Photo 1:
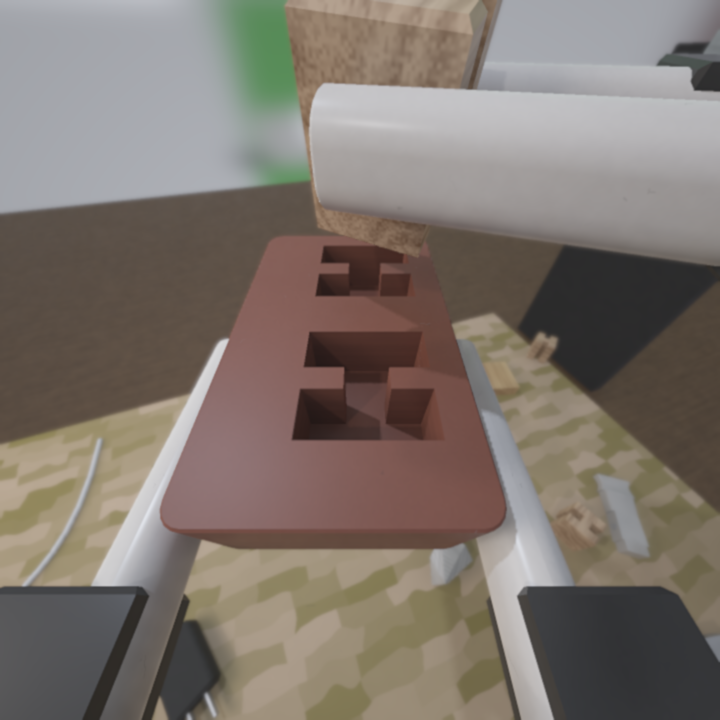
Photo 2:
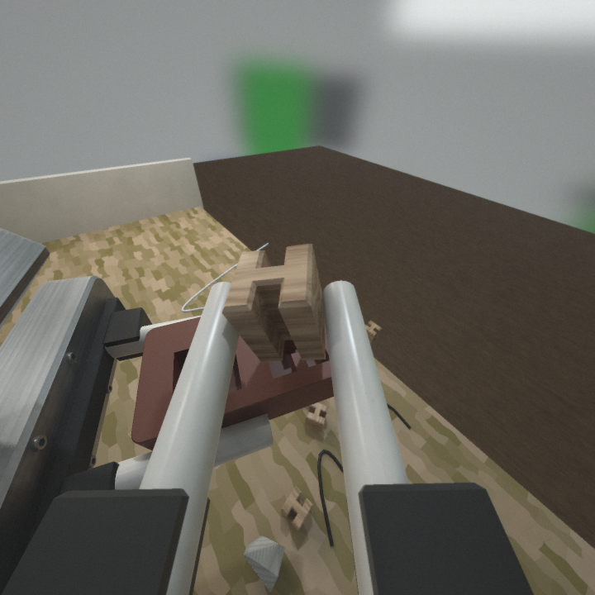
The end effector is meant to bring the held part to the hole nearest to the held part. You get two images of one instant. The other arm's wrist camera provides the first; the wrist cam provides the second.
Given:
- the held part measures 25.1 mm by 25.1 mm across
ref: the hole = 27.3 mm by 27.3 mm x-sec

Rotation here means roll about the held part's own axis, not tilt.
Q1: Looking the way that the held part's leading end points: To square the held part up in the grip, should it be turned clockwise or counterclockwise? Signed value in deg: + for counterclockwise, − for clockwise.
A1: 4
